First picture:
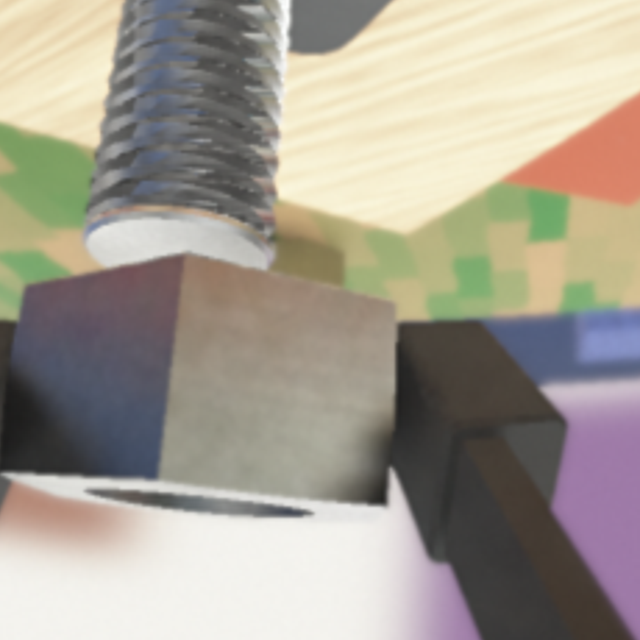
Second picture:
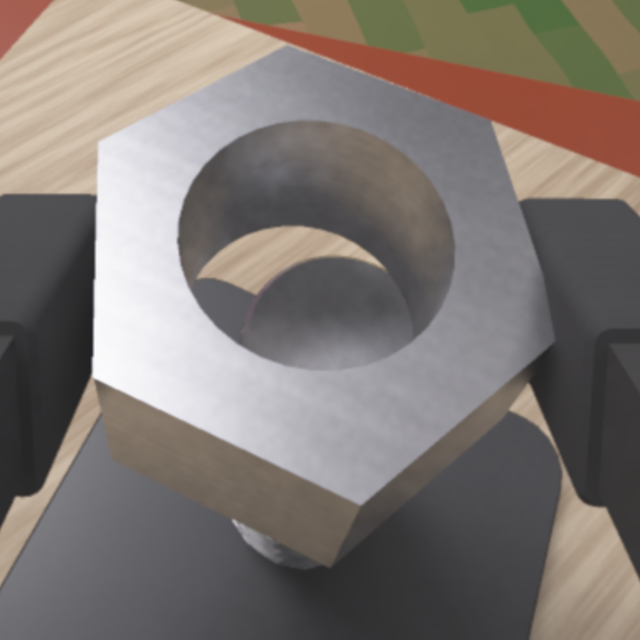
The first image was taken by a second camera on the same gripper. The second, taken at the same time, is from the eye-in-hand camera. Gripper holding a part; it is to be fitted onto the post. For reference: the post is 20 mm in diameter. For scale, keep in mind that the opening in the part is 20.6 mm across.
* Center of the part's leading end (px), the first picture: [217, 325]
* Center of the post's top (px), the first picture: [176, 256]
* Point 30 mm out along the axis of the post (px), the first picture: [139, 562]
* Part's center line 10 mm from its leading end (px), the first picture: [206, 429]
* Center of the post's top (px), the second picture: [341, 343]
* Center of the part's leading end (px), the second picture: [297, 330]
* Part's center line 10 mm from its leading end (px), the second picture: [308, 276]
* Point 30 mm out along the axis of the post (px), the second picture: [392, 169]
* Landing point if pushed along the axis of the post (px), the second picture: [291, 362]
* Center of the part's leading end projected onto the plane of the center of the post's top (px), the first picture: [224, 253]
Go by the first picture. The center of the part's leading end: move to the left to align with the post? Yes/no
Yes
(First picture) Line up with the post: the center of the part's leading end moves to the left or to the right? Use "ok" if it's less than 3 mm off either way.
Left
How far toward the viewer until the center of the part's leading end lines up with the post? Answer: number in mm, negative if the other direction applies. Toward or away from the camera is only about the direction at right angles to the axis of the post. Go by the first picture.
-2.4
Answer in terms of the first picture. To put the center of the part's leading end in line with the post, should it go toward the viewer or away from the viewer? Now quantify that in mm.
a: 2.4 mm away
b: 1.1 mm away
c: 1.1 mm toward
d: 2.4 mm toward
a
